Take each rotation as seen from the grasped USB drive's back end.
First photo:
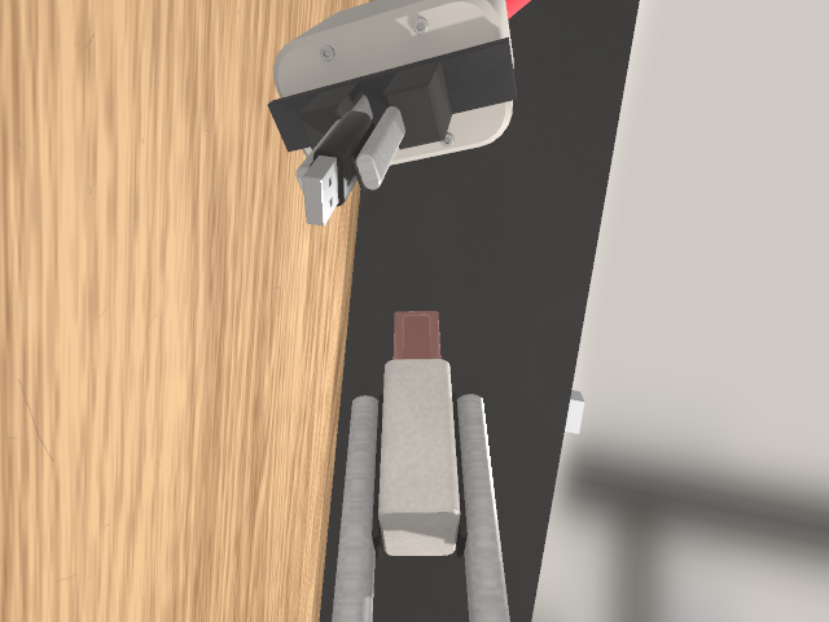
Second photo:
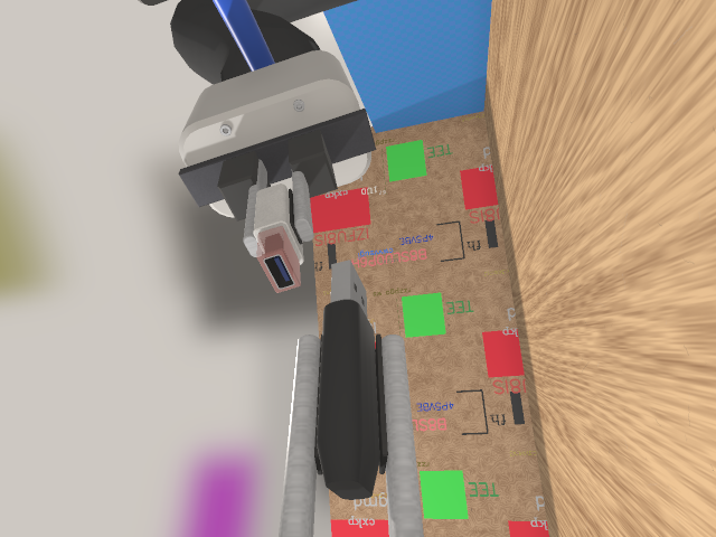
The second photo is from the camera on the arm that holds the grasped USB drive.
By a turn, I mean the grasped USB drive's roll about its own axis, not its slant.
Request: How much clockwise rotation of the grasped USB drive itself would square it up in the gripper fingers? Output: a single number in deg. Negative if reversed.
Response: 19
